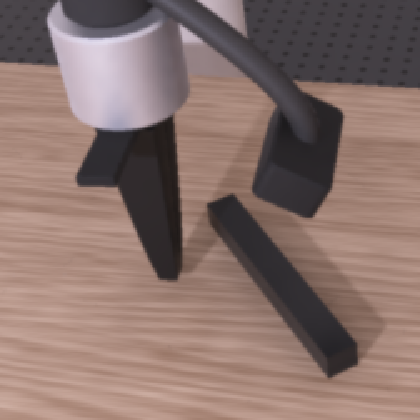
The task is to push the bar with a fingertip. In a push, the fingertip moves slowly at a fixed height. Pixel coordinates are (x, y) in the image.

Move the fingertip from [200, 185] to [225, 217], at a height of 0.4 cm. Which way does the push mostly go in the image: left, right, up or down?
down

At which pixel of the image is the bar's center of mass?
[277, 278]

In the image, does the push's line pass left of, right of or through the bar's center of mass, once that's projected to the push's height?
Through it

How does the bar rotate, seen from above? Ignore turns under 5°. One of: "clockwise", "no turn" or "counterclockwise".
no turn
